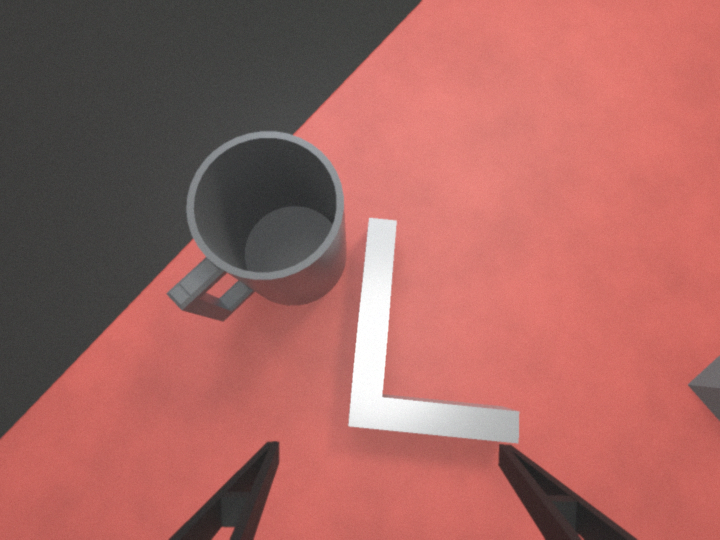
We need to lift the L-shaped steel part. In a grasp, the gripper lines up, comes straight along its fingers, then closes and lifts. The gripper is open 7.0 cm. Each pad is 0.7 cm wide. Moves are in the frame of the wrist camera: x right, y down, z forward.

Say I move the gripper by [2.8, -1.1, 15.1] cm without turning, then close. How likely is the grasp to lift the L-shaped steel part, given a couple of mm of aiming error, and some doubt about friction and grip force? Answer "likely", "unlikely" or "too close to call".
unlikely

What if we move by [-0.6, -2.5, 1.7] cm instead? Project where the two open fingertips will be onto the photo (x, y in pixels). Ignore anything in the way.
[272, 361] and [466, 364]

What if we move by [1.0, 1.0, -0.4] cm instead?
[308, 488] and [534, 491]

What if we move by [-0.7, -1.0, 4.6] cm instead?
[284, 381] and [447, 384]

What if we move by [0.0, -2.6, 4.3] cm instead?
[299, 346] and [465, 349]

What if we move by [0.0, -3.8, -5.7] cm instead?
[219, 380] and [600, 386]

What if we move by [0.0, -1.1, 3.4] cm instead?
[295, 387] and [470, 390]

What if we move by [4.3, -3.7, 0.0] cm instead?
[413, 336] and [632, 339]
